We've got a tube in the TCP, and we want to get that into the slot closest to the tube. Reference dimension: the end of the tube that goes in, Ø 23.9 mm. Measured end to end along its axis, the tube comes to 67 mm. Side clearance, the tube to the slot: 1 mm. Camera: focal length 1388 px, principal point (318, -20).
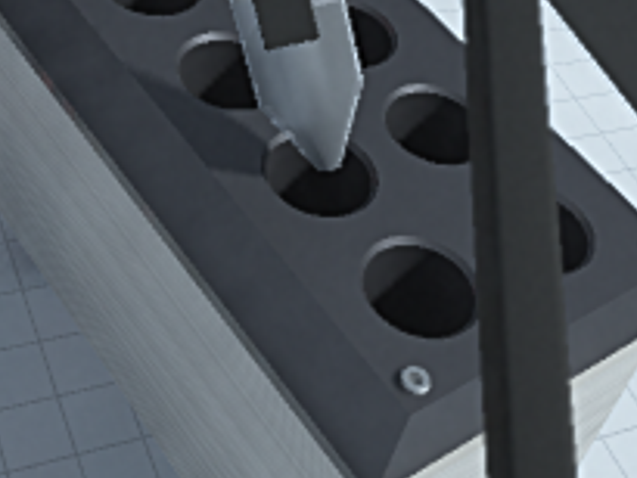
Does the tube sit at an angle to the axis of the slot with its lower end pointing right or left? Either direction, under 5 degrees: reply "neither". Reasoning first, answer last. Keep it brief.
Lower end at (328, 163)
30 mm back along its center line: (302, 58)
If it were straight, that would be at (358, 68)
The difference has a component of 57.4 px left
At about 4.56 px/mm, that's 57.4 / 4.56 = 12.6 mm
Its upper end leans asin(12.6 / 30) = 25° that way, so its lower end points right
Answer: right

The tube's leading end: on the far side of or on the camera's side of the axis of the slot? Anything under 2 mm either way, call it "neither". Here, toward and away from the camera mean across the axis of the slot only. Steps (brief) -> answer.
Lower end at (328, 163), slot at (319, 171)
Gap along the axis ≈ 7.3 mm
Pushed straight in, it lands at (321, 184)
Its miss has a component of 11.8 px towards the camera
Scale that way ≈ 3.02 px/mm
Offset = 11.8 / 3.02 = 3.9 mm
Answer: camera's side

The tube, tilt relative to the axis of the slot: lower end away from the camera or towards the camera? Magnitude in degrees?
towards, 2 degrees
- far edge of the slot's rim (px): (331, 135)
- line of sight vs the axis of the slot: 45 degrees
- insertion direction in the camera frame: [-0.22, 0.77, 0.60]
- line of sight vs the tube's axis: 52 degrees
